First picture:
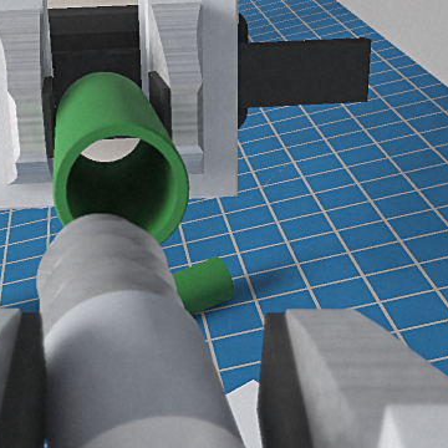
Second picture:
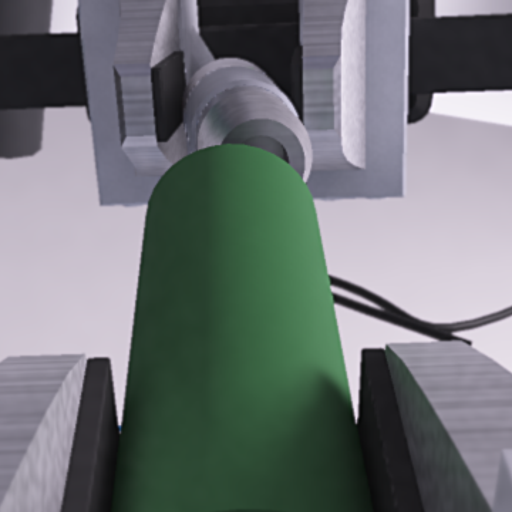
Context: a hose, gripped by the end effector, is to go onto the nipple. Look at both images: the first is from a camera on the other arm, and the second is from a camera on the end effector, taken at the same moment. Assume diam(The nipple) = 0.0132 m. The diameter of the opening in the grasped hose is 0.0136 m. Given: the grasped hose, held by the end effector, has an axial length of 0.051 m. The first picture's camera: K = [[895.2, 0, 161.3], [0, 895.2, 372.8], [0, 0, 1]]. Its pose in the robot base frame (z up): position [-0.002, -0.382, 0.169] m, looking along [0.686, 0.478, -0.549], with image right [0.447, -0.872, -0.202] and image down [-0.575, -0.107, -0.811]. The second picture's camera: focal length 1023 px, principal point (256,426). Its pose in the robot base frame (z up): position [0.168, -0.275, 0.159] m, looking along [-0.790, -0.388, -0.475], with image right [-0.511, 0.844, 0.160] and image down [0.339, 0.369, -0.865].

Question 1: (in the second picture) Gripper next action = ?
Swing the hose's tail end 4° right and 12° up in the image, pivoting on its leading end. Move the hose 5.0 mm right and 2.1 mm up in the image. Then push it straight on.
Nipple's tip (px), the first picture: (98,259)
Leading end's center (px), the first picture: (121,192)
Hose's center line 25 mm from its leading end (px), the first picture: (111,152)
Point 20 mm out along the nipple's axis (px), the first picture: (79,178)
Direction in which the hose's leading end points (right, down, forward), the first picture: [0.10, 0.42, -0.90]
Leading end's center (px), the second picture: (231,225)
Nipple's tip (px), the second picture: (260,164)
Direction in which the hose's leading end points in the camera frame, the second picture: [-0.04, -0.60, 0.80]
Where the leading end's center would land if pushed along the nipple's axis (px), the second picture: (217,184)
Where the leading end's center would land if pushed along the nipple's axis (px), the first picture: (146,271)
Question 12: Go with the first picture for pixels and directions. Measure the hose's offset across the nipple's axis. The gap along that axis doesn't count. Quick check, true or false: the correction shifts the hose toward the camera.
True
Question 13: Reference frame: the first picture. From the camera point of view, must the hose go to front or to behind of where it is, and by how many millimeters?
To front, 3.0 mm
